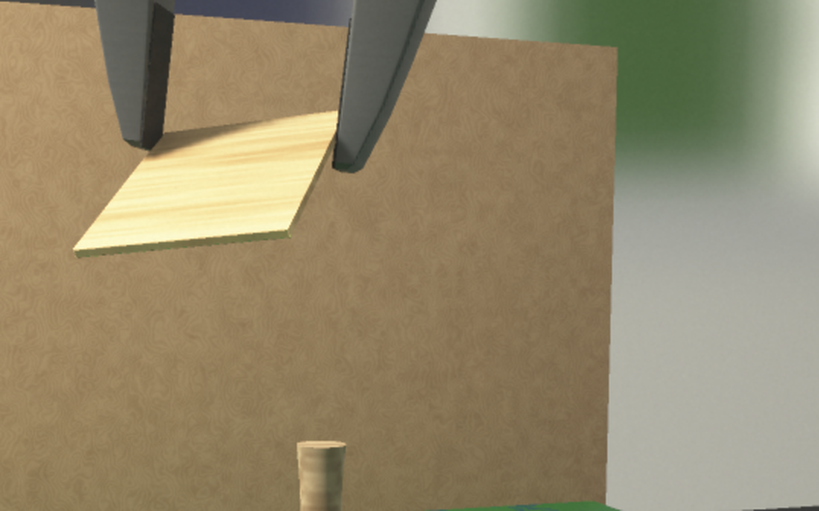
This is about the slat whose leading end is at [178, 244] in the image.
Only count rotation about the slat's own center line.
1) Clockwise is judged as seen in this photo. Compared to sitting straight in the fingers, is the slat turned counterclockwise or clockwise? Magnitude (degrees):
counterclockwise, 12.8 deg
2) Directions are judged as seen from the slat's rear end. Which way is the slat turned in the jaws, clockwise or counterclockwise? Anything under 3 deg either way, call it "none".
clockwise
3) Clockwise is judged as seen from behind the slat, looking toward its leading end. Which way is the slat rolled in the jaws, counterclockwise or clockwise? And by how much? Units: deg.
clockwise, 12.8 deg
